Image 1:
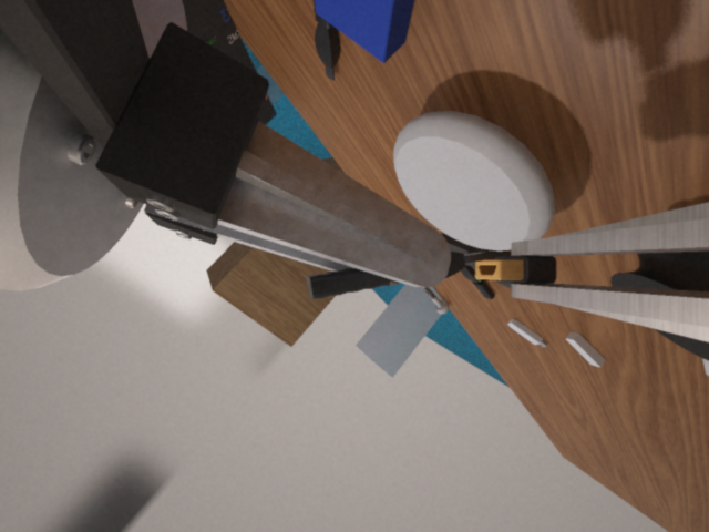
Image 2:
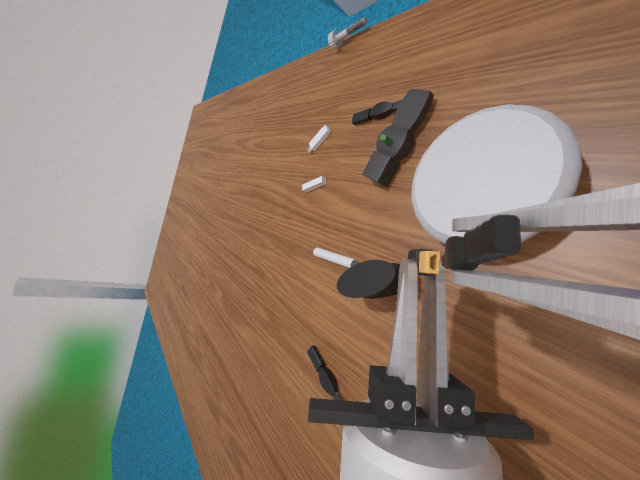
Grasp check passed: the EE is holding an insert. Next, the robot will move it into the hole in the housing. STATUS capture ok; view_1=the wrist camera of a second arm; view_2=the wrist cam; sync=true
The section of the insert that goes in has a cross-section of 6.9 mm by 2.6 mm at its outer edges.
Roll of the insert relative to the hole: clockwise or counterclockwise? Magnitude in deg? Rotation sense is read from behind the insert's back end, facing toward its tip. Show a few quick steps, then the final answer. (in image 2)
Across its tip, its midline runs from (444, 267) to (444, 253)
Matched to the hole, that would run from (444, 267) to (444, 253)
So it's rolled about 0°
=> 0°

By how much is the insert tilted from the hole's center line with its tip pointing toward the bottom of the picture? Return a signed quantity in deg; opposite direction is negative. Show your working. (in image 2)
Tip at (444, 260)
50 mm back along its center line: (491, 240)
If it were straight, that would be at (520, 260)
The difference has a component of 20.2 px toward the top of the picture
At about 3.31 px/mm, that's 20.2 / 3.31 = 6.1 mm
Its back end leans asin(6.1 / 50) = 7° that way, so its tip points toward the bottom of the picture
=> 7

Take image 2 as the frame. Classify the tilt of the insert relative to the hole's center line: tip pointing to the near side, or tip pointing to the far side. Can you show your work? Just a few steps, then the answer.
If it were straight, the insert would be seen about 25° from end-on
It's seen about 17° from end-on
Its back end leans 25 - 17 = 8° to the near side, so its tip points to the far side
=> far side

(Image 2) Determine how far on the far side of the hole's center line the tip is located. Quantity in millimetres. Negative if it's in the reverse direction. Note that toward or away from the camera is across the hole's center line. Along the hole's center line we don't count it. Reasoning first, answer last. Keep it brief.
Image 2: tip at (444, 260), hole at (433, 262)
Image 1: tip at (482, 255), hole at (486, 269)
Let g be the gap along the axis, d the offset away from image 2's camera, and s the offset downward in image 2
s ≈ -0.9 mm
In image 2 it looks 4.6 mm out along the axis: 0.39 g + 0.92 d + 0.01 s = 4.6
In image 1 it looks 1.2 mm out along the axis: 0.71 g + 0.04 d - 0.7 s = 1.2
Solving: g = 0.5 mm, d = 4.8 mm
=> 4.8

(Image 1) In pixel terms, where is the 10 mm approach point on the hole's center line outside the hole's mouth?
(463, 269)

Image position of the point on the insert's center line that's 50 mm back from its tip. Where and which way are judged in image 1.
(340, 281)

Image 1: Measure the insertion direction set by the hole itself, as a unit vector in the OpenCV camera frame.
[0.93, 0.00, 0.36]

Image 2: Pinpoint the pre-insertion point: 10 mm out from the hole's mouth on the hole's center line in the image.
(443, 262)

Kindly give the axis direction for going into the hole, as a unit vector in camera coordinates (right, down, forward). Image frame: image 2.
[0.00, 0.08, 1.00]

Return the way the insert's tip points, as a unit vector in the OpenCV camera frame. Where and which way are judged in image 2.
[0.15, 0.20, 0.97]

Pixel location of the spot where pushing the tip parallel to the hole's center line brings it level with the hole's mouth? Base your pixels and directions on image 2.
(443, 260)

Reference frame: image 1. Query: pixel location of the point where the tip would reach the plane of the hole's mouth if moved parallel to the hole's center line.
(484, 255)

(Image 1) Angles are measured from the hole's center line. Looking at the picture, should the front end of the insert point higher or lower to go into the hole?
lower

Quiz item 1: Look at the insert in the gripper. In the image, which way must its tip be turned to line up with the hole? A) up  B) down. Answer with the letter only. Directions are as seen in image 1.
B
